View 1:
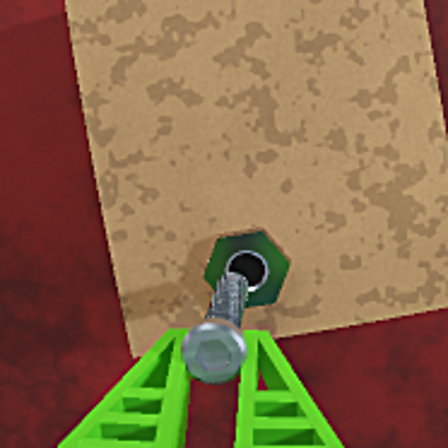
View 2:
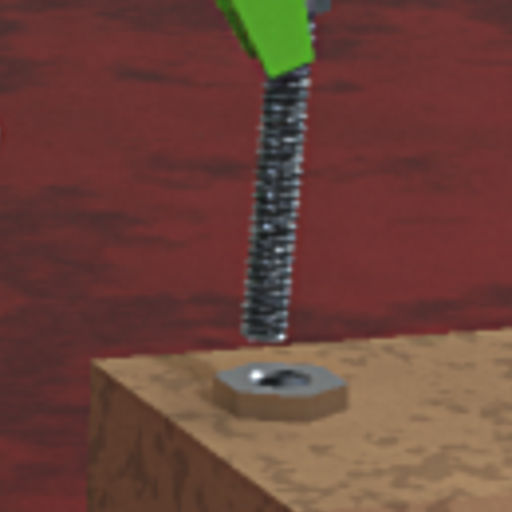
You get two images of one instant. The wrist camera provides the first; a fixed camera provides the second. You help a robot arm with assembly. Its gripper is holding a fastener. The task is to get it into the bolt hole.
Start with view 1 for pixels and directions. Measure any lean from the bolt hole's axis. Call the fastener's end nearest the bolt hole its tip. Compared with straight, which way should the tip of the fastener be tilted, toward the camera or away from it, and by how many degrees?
Toward the camera, 3°

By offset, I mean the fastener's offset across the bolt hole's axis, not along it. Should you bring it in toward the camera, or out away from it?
In toward the camera

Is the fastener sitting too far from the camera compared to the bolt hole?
Yes

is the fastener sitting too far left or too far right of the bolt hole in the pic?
too far left

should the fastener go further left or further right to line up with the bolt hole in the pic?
further right

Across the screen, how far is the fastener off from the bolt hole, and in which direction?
2 mm to the left
